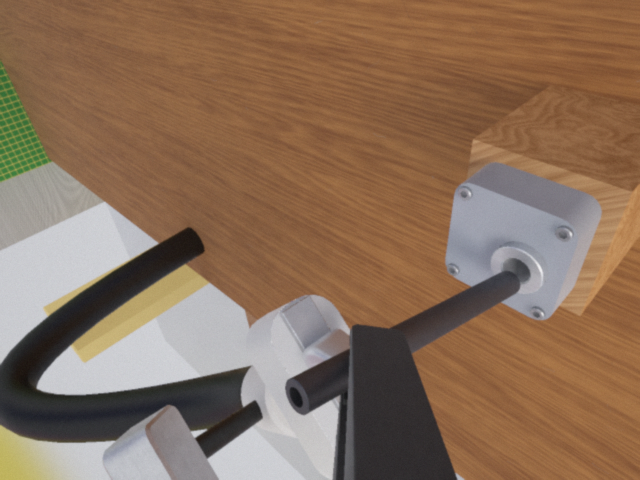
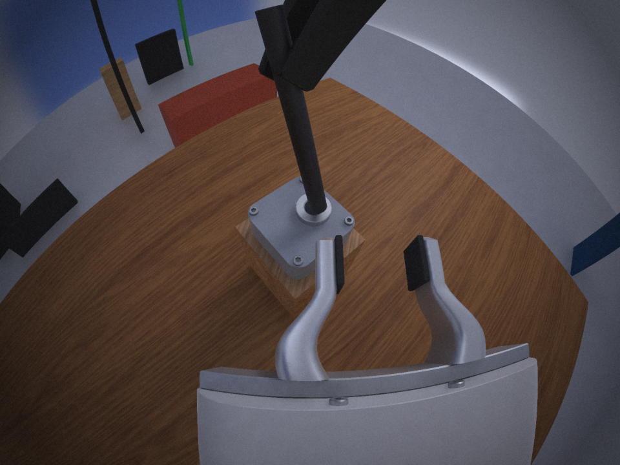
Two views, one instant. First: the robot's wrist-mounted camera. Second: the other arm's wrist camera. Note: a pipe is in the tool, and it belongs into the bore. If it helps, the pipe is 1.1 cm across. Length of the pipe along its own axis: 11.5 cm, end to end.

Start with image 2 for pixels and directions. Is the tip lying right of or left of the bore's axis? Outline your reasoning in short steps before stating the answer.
Tip at [318, 207], bore at [313, 206]
Gap along the axis ≈ 4.3 mm
Pushed straight in, it lands at [317, 210]
Its miss has a component of 4.5 px right
Scale that way ≈ 1.55 px/mm
Offset = 4.5 / 1.55 = 2.9 mm
Final answer: right
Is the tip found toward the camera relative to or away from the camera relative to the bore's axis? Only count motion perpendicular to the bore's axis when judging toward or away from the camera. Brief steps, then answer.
Image 2: tip at [318, 207], bore at [313, 206]
Image 1: tip at [508, 282], bore at [515, 271]
Let g be the gap along the axis, d the offset away from image 2's camera, and s the offset to the right in image 2
s ≈ 2.9 mm
In image 2 it looks 0.2 mm out along the axis: 0.58 g + 0.82 d - 0.01 s = 0.2
In image 1 it looks 5.7 mm out along the axis: 0.7 g - 0.63 d + 0.35 s = 5.7
Solving: g = 4.2 mm, d = -2.7 mm
Final answer: toward
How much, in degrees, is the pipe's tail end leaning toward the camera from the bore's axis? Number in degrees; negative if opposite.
-6
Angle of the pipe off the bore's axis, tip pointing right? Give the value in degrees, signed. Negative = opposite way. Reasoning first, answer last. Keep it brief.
Tip at [318, 207]
50 mm back along its center line: [302, 140]
If it were straight, that would be at [328, 147]
The difference has a component of 26.7 px left
At about 2.08 px/mm, that's 26.7 / 2.08 = 12.8 mm
Its tail end leans asin(12.8 / 50) = 15° that way, so its tip points right
Final answer: 15
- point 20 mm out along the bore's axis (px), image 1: [491, 296]
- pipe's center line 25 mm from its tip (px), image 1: [475, 300]
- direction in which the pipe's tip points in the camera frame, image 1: [0.75, -0.23, 0.62]
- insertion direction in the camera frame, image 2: [-0.06, 0.48, 0.87]
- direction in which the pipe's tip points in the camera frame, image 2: [0.18, 0.59, 0.79]
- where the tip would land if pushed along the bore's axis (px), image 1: [513, 277]
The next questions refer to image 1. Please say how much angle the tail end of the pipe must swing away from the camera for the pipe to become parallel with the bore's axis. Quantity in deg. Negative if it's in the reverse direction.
12
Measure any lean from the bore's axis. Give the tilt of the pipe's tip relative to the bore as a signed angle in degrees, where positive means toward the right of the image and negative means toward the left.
+10°
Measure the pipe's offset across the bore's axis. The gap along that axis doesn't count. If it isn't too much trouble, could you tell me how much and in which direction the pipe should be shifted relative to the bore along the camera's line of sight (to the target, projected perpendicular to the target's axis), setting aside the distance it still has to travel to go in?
3.8 mm toward the camera
